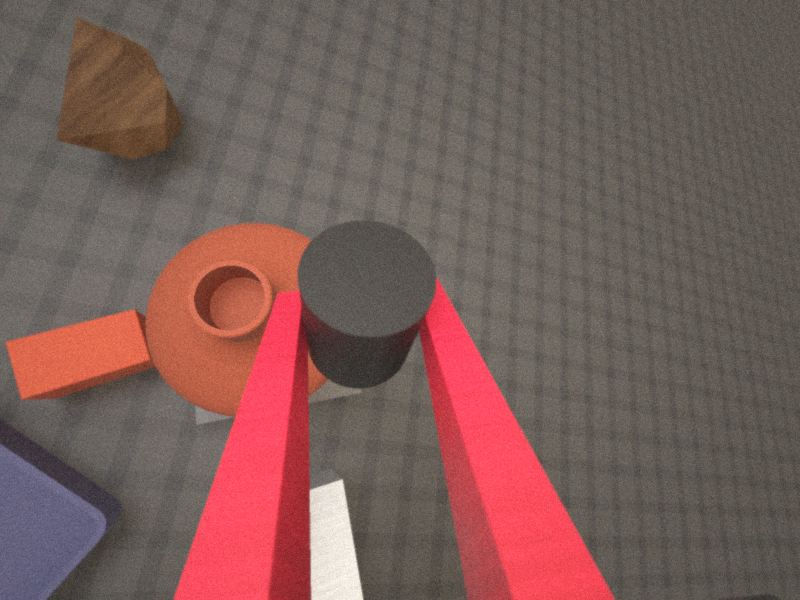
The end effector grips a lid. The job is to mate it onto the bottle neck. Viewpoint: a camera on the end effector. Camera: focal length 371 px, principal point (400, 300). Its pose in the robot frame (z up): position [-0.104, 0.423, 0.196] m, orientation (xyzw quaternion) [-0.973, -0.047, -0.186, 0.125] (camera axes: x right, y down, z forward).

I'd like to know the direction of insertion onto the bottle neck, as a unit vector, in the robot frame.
[0.21, 0.05, -0.98]
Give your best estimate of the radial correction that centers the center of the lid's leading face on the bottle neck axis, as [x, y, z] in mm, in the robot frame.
[-34.8, 10.1, -7.1]
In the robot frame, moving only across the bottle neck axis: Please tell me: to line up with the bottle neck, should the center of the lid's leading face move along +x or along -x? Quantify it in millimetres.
-x, 34.8 mm
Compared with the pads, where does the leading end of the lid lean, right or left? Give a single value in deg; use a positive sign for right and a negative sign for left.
-6
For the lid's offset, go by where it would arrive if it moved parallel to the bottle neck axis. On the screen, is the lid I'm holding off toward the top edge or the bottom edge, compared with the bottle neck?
bottom
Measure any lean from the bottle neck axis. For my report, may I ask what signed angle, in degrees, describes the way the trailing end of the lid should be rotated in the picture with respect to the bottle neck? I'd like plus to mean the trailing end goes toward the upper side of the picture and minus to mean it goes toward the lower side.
-18°
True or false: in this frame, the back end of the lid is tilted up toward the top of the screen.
True
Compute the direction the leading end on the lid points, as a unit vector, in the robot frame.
[0.22, -0.26, -0.94]
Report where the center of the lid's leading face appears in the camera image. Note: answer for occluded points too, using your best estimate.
(359, 339)
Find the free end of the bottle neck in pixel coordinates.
(229, 297)
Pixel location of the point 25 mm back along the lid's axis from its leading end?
(366, 287)
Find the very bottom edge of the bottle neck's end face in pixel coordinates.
(226, 335)
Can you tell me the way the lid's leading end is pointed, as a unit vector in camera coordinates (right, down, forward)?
[-0.15, 0.50, 0.85]
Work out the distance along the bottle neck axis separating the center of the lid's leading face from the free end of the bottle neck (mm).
10.9 mm
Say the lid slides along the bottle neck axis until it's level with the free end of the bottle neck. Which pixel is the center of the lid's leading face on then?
(356, 343)
